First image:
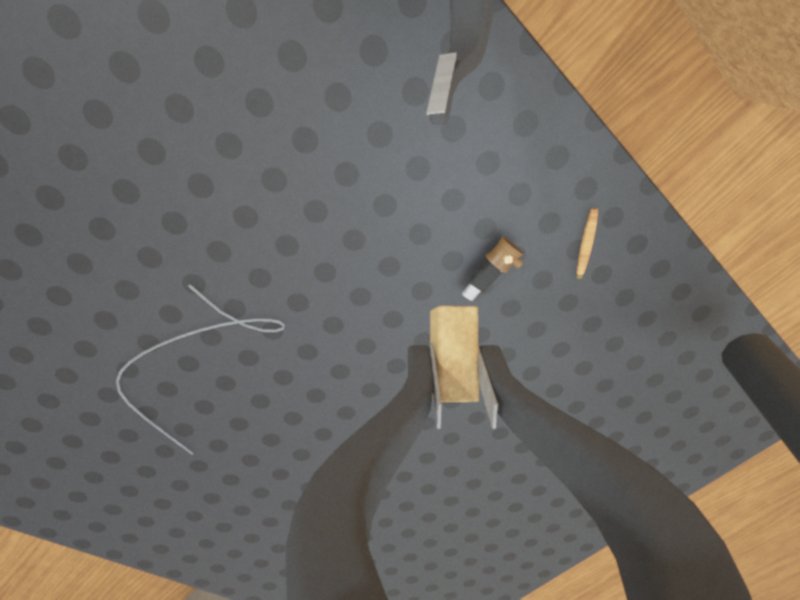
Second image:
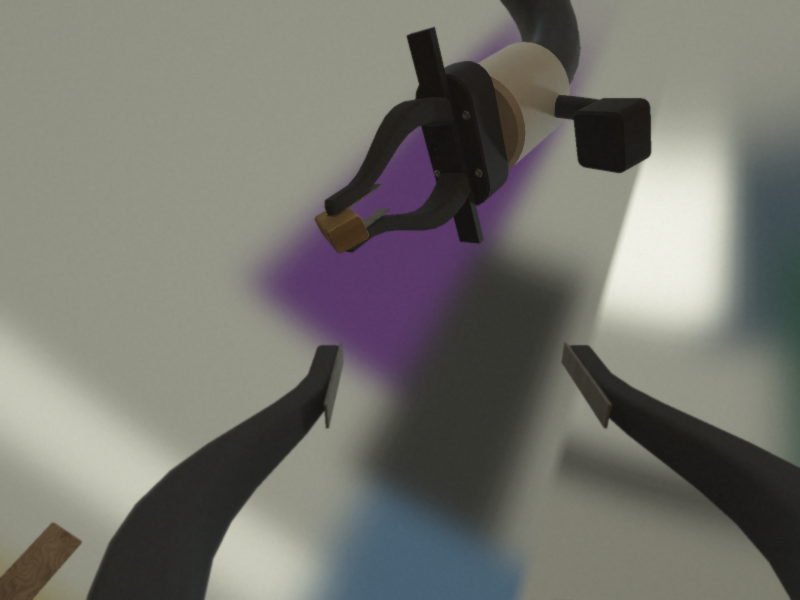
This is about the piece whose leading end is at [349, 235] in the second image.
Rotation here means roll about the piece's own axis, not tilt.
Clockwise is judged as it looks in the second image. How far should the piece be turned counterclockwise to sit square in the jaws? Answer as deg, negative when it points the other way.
-5
